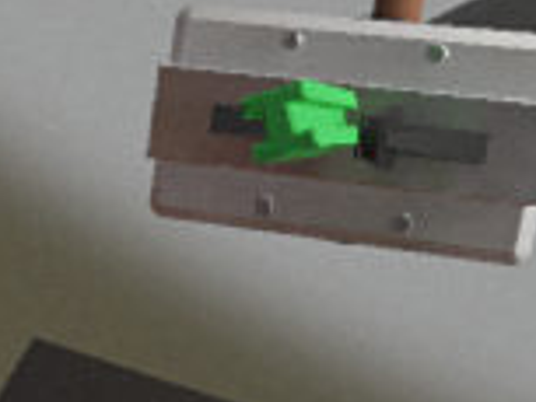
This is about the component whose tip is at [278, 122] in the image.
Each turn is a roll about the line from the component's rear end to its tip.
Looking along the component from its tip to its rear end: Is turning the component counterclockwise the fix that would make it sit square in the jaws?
No

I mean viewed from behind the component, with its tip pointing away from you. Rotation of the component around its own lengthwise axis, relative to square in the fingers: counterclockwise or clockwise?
Clockwise

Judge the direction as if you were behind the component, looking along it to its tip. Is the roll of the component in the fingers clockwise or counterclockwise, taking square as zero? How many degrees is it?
Clockwise, 23.5°

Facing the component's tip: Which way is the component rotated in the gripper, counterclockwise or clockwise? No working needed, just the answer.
Counterclockwise

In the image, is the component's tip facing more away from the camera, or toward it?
Toward
